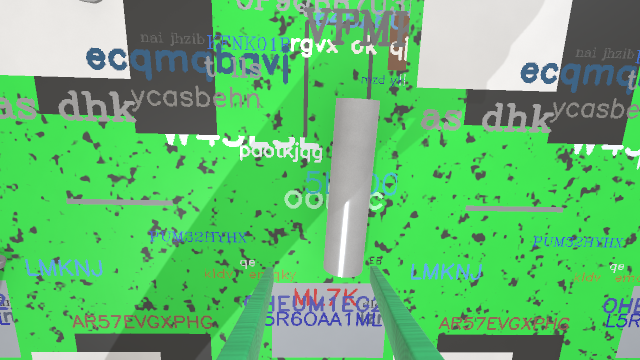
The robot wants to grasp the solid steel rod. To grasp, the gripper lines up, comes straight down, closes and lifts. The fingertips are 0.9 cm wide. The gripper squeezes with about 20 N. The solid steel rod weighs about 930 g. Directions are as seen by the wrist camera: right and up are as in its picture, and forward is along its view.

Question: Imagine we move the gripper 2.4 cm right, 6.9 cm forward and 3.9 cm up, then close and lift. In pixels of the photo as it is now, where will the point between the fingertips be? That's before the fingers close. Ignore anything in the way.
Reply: [353, 193]

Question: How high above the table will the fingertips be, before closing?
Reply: 3.6 cm

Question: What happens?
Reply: The fingers miss it, and close on air.

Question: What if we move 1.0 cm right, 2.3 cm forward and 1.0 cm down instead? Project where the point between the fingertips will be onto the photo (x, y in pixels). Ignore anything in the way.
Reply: [338, 277]

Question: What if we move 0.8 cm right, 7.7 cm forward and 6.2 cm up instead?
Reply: [331, 161]
